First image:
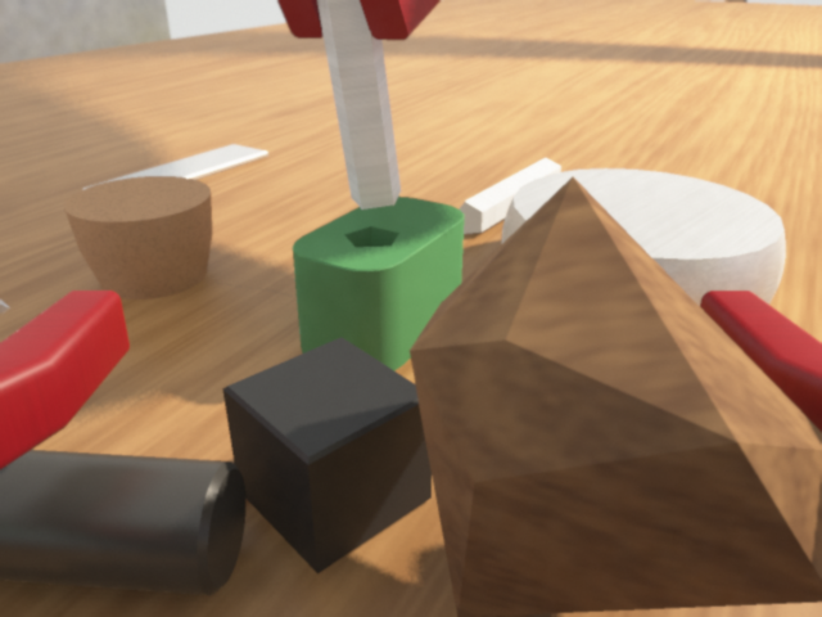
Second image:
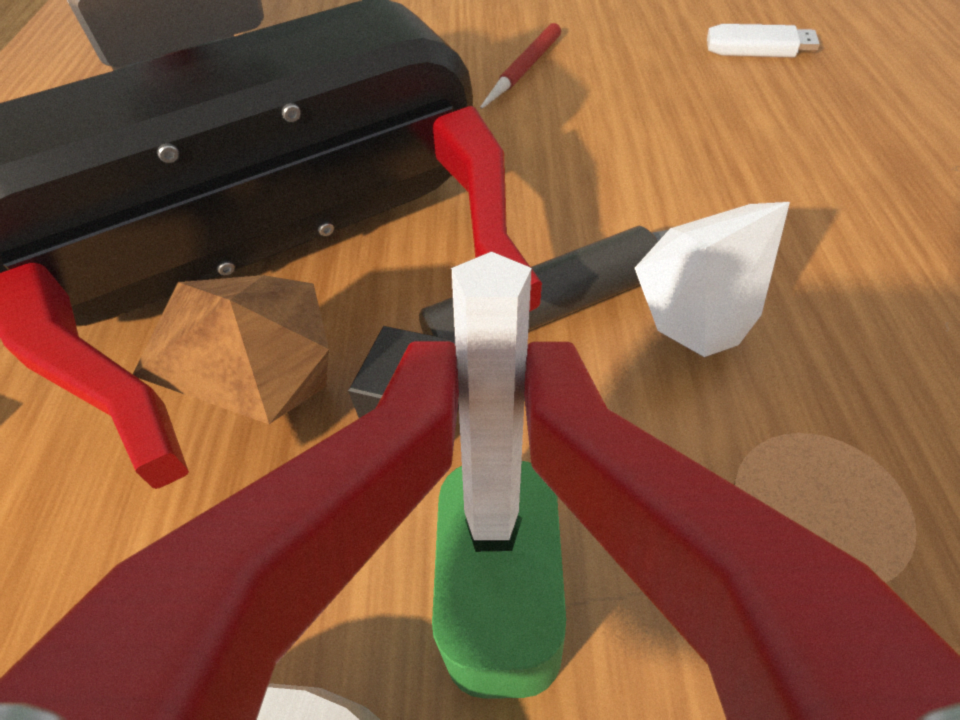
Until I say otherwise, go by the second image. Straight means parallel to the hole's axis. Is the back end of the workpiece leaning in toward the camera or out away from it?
away

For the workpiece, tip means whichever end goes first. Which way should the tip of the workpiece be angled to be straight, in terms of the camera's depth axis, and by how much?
Away from the camera, 8°

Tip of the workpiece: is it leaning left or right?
Left.

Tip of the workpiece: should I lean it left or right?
Right.

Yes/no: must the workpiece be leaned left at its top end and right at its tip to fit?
yes

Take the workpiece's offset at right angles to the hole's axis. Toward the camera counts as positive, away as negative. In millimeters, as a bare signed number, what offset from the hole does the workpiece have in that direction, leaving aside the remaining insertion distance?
2.0

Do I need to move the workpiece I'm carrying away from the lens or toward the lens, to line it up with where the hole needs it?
I need to move it away from the lens.

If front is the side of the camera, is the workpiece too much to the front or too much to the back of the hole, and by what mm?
Too much to the front, 2.0 mm.
